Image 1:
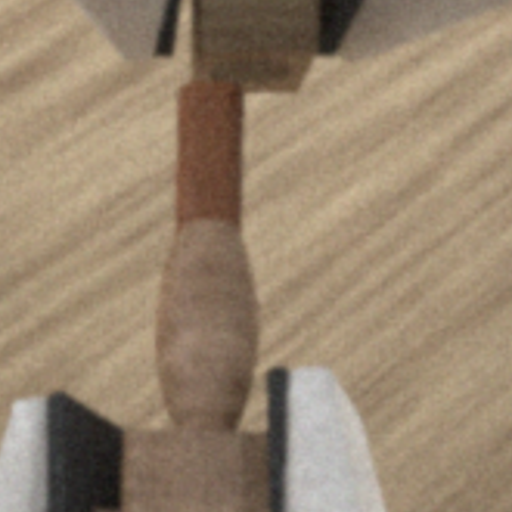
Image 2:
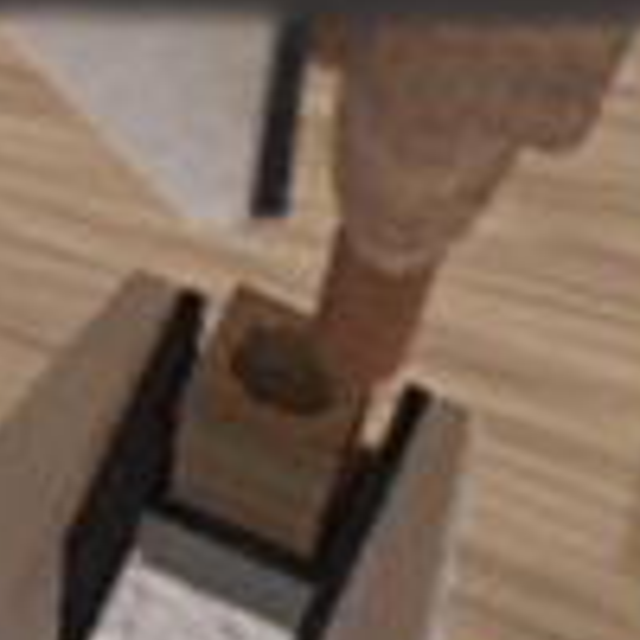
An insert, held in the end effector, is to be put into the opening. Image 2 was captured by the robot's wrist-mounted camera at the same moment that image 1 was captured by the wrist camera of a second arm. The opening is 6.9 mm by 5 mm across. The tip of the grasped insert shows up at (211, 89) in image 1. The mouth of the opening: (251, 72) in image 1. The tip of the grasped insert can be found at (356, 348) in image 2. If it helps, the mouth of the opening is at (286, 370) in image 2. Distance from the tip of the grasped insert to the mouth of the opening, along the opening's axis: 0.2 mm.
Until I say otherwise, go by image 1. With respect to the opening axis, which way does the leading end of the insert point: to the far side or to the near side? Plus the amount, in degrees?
1° to the near side
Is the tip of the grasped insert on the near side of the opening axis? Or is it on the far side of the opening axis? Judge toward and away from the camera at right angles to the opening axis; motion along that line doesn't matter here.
far side
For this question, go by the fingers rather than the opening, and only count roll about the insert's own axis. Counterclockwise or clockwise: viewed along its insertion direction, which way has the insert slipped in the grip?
It has slipped clockwise in the grip.
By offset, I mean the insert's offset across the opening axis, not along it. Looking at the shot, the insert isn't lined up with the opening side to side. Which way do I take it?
Right
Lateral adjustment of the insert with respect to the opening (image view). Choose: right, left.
Right
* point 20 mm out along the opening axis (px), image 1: (252, 300)
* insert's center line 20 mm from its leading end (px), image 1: (207, 311)
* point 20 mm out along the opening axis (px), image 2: (329, 167)
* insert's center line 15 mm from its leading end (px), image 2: (403, 198)
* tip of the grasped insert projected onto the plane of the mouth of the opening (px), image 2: (355, 350)
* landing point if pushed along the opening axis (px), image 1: (211, 87)
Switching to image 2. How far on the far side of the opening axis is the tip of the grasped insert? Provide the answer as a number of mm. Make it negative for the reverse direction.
2.3
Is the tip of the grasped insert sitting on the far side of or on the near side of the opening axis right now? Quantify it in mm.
2.3 mm to the far side
